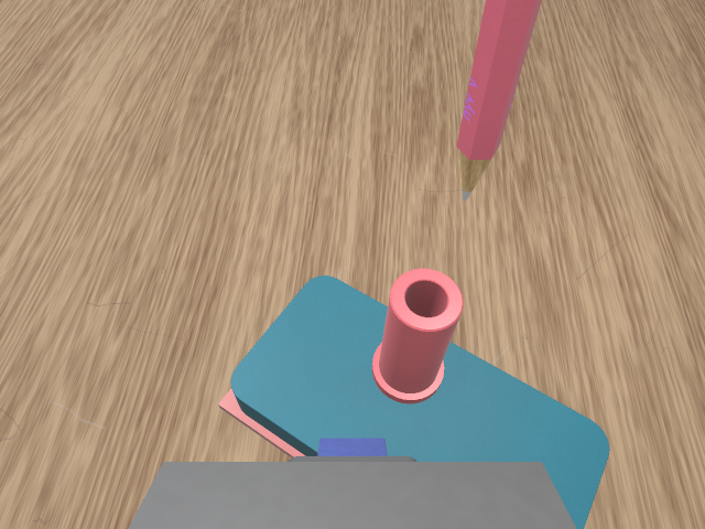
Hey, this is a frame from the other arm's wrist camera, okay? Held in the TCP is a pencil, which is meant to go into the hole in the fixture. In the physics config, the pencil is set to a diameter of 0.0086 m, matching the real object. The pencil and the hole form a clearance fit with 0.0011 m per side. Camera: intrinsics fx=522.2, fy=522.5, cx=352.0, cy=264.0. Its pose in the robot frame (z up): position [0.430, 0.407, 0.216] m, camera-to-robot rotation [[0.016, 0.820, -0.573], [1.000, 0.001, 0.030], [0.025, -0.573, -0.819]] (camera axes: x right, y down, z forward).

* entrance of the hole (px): (426, 298)
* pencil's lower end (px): (464, 199)
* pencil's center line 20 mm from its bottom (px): (481, 131)
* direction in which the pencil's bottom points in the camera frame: [0.01, 0.56, 0.83]
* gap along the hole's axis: 23.9 mm
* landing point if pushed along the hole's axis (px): (446, 261)
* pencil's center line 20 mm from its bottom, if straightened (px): (485, 130)

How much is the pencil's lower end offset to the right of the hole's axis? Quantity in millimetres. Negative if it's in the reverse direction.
+2.2

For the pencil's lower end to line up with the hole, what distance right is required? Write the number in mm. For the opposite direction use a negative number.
-2.2

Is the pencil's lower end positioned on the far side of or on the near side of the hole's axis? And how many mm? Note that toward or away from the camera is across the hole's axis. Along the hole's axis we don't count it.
far side, 12.7 mm

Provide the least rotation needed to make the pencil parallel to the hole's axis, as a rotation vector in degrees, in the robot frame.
[-2, -1, 0]

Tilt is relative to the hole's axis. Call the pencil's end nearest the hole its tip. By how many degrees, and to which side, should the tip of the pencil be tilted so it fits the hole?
2° to the left

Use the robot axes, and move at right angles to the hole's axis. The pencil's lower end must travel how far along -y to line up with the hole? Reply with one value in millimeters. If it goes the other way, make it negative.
+6.3

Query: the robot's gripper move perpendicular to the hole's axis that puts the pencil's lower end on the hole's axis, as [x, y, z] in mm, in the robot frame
[11.3, -6.3, 0.0]

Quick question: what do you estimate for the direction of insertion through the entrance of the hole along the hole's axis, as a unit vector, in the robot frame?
[0.00, 0.00, -1.00]

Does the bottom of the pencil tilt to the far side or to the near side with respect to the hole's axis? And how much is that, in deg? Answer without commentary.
far side, 1 degree
